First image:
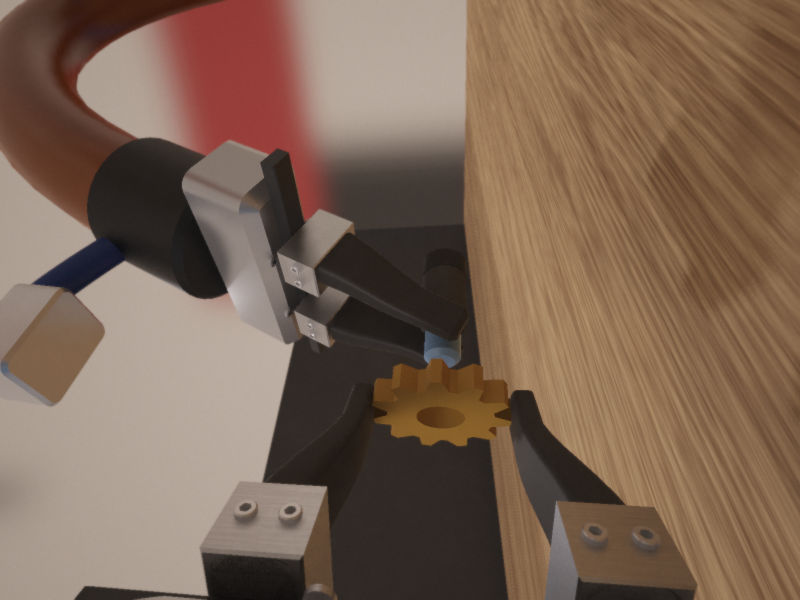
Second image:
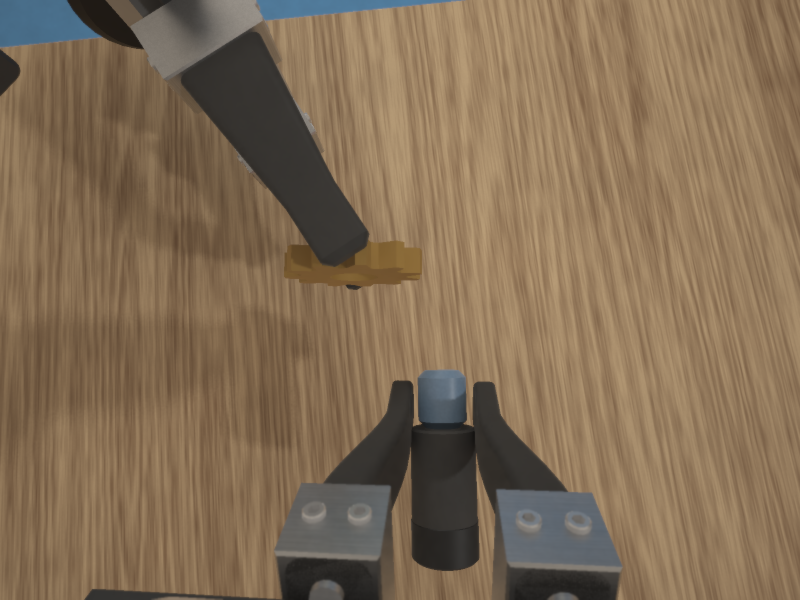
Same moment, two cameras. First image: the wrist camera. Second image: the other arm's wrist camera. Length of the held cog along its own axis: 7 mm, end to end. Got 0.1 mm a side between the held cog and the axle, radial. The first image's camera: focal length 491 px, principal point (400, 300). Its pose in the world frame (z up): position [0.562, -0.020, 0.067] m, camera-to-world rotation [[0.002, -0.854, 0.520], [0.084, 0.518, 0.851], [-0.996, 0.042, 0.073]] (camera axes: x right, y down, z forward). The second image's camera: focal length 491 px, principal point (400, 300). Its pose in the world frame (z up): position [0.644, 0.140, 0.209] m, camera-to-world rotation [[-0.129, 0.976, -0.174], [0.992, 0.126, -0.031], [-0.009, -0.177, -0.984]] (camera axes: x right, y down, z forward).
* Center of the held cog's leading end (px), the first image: (441, 395)
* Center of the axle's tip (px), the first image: (442, 362)
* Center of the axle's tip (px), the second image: (441, 370)
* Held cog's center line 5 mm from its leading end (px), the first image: (440, 410)

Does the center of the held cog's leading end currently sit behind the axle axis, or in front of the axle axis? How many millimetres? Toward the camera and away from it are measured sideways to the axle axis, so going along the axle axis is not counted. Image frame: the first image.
25.3 mm in front

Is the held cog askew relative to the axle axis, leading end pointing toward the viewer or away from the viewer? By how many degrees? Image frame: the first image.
0°
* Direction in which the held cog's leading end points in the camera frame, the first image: [0.08, -0.77, 0.63]
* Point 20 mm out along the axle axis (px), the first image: (440, 411)
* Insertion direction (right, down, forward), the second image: [0.01, 0.99, -0.11]
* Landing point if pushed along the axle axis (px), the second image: (354, 371)
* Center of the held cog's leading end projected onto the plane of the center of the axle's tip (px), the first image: (443, 321)
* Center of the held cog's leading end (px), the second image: (354, 277)
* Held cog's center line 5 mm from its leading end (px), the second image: (354, 260)
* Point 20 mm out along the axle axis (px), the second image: (440, 301)
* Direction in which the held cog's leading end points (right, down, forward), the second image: [0.01, 0.99, -0.11]
